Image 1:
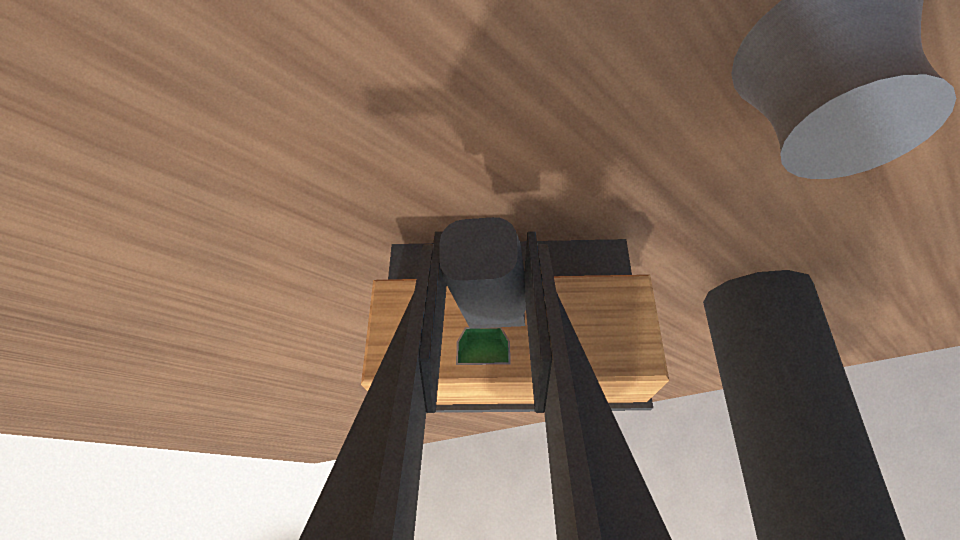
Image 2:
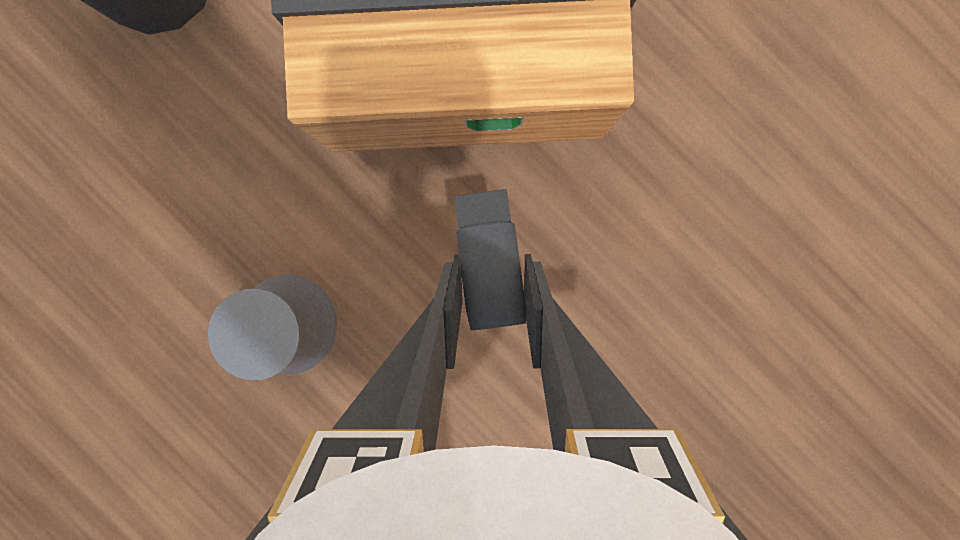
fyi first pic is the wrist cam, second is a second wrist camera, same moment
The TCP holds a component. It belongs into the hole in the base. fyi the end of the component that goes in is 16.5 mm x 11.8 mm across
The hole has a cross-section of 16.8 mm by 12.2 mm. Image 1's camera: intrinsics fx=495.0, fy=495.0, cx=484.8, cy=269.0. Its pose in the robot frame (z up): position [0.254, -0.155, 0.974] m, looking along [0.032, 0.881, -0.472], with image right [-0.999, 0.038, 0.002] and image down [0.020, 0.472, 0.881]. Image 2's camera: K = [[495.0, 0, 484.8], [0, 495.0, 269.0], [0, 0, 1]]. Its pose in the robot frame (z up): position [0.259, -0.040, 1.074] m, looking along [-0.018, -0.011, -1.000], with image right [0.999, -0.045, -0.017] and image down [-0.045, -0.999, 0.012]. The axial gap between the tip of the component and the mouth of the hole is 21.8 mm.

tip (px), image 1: (497,308)
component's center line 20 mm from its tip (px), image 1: (489,284)
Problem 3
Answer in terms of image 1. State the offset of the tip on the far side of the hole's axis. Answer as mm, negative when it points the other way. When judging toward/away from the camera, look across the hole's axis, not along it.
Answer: +3.5
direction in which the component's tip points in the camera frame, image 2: [-0.13, -0.99, 0.07]
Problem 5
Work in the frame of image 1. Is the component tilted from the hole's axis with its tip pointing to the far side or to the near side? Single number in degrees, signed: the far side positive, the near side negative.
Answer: +4
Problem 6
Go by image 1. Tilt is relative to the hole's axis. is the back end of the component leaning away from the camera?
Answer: no
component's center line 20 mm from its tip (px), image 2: (489,257)
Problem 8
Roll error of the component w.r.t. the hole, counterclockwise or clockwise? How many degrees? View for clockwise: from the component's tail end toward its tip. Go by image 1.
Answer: 0°
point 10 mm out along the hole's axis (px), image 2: (495,156)
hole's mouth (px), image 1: (483,345)
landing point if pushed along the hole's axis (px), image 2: (478,128)
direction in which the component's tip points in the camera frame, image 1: [0.12, 0.39, 0.91]
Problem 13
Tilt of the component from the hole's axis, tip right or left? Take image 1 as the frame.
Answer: right
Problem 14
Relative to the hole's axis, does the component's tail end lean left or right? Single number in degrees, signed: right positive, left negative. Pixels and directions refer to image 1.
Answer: -5
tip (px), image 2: (481,196)
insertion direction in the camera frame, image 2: [-0.04, -1.00, -0.01]
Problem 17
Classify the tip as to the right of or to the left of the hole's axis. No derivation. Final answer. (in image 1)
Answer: right
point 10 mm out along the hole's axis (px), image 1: (481,334)
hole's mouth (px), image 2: (494,124)
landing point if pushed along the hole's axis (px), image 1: (498,334)
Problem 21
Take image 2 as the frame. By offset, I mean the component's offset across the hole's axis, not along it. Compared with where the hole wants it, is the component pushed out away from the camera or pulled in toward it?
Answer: Pushed out
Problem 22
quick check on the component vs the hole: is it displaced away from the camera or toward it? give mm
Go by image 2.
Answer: away from the camera, 3.9 mm
